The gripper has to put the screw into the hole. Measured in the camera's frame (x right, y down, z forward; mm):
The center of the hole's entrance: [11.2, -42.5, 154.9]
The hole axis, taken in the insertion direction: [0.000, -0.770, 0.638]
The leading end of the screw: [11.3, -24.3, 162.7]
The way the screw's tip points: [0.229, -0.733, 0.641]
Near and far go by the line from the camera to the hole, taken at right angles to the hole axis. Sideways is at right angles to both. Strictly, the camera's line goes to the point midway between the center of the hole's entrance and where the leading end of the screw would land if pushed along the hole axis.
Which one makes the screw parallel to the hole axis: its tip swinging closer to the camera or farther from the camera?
closer
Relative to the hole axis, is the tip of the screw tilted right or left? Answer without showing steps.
right
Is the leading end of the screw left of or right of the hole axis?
left
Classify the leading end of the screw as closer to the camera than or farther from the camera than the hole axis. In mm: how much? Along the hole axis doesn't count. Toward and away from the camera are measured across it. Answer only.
18 mm farther
